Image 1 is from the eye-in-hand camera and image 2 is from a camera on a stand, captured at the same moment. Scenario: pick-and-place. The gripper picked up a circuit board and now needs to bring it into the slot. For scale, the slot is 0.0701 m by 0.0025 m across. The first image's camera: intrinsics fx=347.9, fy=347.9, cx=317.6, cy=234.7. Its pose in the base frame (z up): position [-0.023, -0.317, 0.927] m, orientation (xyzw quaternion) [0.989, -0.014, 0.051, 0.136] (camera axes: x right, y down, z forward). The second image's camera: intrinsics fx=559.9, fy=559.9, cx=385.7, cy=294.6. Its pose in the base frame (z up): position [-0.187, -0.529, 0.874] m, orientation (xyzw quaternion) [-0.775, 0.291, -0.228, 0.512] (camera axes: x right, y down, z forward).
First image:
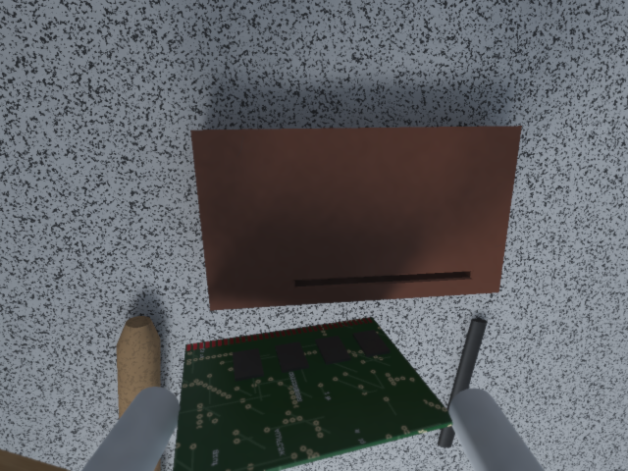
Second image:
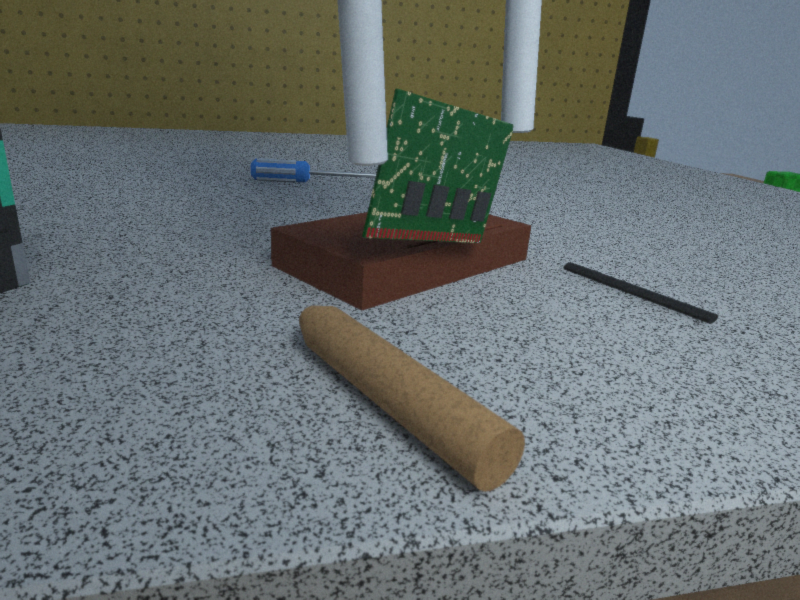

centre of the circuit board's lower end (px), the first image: (285, 331)
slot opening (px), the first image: (385, 279)
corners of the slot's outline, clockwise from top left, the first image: (296, 281), (470, 271), (469, 277), (296, 287)
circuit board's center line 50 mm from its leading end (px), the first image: (327, 449)
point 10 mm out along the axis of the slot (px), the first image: (393, 290)
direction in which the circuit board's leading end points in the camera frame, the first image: [-0.28, -0.31, 0.91]
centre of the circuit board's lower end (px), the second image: (427, 240)
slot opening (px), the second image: (459, 234)
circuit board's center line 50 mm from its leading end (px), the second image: (460, 113)
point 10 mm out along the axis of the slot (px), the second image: (461, 214)
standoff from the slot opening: 7.4 mm
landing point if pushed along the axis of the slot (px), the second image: (425, 257)
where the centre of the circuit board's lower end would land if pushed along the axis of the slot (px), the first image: (285, 320)
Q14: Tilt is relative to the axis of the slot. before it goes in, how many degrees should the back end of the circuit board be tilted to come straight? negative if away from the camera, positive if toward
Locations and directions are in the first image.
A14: +6°
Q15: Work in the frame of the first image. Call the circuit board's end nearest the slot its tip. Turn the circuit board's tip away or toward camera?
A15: away
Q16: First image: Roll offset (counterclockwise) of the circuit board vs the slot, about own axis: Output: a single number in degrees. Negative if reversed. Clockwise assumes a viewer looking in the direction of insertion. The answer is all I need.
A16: -1
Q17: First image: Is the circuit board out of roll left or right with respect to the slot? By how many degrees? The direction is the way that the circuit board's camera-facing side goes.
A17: right, 1°
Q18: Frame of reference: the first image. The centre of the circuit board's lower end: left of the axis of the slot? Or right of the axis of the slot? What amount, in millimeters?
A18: left, 41.9 mm
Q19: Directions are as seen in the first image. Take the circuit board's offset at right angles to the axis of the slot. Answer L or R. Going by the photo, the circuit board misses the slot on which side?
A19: L
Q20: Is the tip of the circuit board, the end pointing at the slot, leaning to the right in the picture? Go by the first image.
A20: No
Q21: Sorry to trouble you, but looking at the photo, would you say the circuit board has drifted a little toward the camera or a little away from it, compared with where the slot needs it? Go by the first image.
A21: away
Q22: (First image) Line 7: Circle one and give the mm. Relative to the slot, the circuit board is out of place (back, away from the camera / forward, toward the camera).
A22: Back, away from the camera, 2.9 mm
